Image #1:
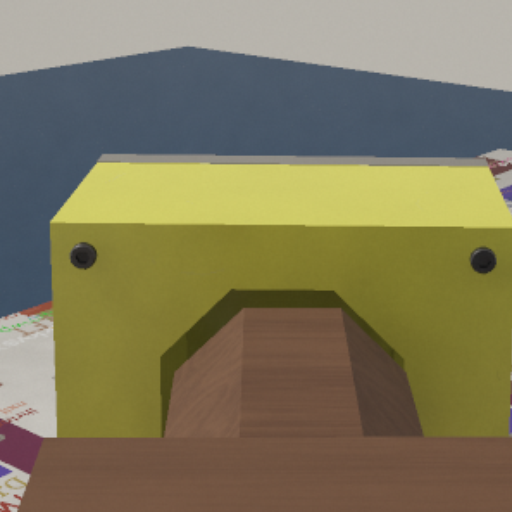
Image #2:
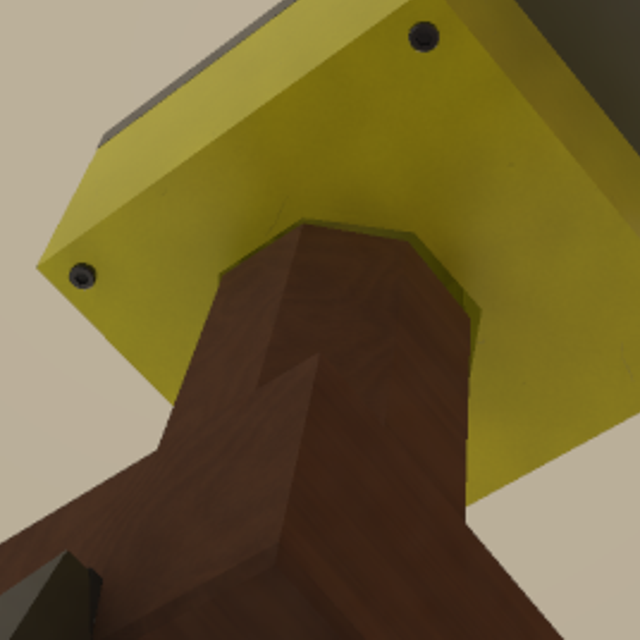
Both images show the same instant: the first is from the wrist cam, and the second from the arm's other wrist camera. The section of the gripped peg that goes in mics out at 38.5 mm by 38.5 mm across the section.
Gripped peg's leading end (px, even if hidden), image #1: (290, 415)

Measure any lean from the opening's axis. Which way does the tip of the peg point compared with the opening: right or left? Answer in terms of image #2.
Right

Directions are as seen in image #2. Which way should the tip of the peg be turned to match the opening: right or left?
Left
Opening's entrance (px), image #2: (343, 336)
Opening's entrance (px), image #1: (282, 405)
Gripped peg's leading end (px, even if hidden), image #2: (339, 337)
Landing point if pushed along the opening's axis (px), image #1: (290, 408)
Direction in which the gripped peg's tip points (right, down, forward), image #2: [0.15, -0.35, 0.92]
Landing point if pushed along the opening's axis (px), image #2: (340, 328)
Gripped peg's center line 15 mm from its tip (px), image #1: (292, 457)
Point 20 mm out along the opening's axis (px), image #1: (276, 461)

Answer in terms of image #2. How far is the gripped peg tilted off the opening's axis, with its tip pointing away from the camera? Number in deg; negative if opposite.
3

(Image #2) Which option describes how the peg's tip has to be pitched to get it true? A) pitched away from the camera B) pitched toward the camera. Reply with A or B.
B
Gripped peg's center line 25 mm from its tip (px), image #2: (320, 435)
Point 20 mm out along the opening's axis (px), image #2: (334, 418)
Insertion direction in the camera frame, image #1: [0.00, -0.19, 0.98]

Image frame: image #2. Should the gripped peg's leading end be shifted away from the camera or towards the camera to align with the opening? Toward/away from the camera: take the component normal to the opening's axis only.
Away

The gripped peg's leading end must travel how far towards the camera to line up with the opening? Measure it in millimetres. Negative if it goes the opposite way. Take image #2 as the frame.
-1.4

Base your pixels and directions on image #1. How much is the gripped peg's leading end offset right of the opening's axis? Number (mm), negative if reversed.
1.5

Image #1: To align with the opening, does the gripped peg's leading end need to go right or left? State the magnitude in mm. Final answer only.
1.5 mm left
